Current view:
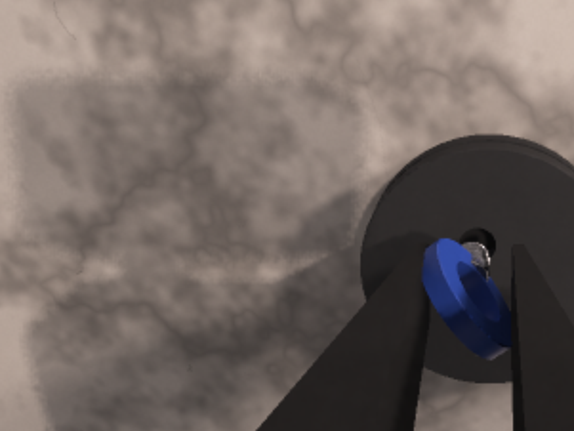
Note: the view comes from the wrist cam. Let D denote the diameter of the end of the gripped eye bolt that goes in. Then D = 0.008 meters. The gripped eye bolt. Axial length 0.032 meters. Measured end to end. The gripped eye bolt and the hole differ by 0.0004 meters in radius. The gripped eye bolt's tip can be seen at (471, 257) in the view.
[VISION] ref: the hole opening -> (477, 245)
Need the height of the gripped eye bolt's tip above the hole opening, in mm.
9
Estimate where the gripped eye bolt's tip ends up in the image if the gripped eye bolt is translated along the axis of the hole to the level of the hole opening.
(473, 241)
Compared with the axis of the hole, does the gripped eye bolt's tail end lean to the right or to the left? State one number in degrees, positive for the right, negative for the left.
1
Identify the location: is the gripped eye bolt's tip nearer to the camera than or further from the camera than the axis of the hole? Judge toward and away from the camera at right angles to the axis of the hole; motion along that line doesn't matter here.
Nearer
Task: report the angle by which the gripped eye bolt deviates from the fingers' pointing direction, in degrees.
2
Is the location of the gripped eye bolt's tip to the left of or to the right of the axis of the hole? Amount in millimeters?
1 mm left
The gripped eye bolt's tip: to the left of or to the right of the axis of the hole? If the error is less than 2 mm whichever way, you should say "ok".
ok
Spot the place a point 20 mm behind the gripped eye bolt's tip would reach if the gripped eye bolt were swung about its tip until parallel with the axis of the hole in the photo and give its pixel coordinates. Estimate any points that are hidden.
(468, 296)
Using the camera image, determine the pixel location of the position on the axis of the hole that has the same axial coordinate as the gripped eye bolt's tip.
(476, 261)
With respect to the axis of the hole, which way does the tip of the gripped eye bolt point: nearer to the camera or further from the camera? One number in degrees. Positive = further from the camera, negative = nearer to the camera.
-2
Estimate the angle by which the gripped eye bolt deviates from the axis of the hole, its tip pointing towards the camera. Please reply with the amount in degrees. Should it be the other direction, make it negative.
2
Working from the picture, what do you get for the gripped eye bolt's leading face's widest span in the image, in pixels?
34
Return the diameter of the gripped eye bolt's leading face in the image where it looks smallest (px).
31
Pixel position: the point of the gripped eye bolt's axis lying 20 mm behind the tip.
(469, 299)
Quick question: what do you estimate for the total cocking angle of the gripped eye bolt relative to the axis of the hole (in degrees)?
2
